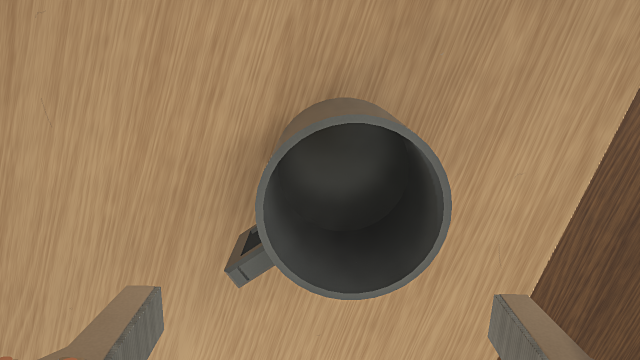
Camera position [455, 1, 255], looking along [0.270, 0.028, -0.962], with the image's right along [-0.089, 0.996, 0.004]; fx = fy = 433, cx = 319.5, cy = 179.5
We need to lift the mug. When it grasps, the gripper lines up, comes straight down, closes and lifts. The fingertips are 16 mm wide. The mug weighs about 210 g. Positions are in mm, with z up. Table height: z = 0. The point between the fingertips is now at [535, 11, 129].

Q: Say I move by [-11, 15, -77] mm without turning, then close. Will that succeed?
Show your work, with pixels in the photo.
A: Open fingertips: [246, 204] and [464, 209]
Their height above the table: 53 mm
Way in: clear.
The fingers overlap it by 25 mm from their tips.
Width at the pads: 84 mm
Once gripped, the pads press on it head-on.
Weight: about 210 g
Center of mass: [337, 189], 4 mm horizontally from the middle of where it's gripped
The pads can hold that.
Answer: Yes

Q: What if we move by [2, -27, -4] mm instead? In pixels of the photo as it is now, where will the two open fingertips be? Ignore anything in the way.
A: [85, 301] and [404, 308]
